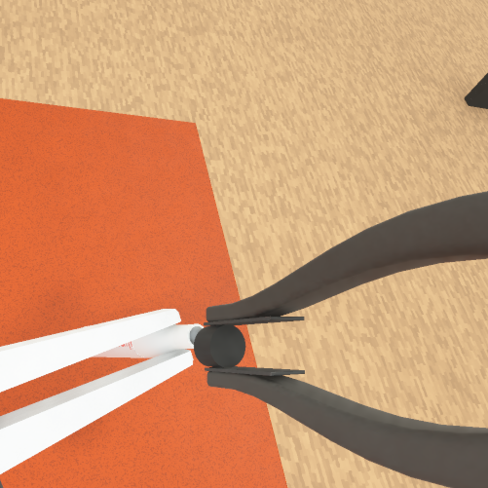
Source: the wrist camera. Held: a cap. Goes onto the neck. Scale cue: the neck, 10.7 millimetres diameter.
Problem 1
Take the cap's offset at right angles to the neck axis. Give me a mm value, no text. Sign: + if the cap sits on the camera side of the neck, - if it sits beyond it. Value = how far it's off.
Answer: 1.5
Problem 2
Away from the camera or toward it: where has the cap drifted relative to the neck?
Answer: Toward it
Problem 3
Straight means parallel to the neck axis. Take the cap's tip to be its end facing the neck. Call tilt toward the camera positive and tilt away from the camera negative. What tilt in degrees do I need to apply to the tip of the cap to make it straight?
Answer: +6.1°
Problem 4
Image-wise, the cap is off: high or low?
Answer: Low
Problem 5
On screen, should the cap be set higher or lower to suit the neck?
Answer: higher
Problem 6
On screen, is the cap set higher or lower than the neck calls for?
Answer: lower
